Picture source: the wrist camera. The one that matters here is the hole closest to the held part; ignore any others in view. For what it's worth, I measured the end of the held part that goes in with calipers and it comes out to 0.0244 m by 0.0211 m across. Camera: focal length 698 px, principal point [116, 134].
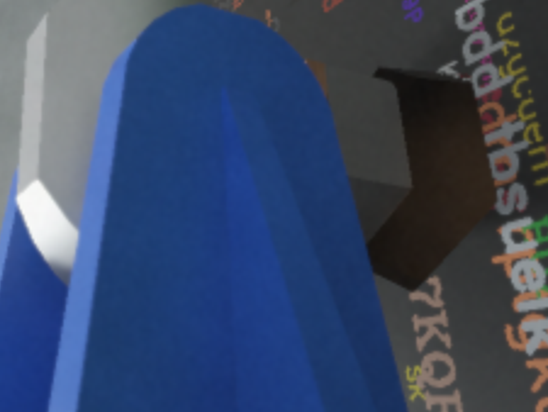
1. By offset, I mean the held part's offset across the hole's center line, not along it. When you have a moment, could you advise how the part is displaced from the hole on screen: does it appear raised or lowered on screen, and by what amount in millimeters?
Lowered, 0.6 mm

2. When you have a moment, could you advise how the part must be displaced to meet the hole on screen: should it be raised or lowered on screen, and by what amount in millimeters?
Raised, 0.6 mm

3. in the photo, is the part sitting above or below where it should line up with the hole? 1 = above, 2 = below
2

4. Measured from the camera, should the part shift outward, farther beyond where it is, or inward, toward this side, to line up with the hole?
Inward
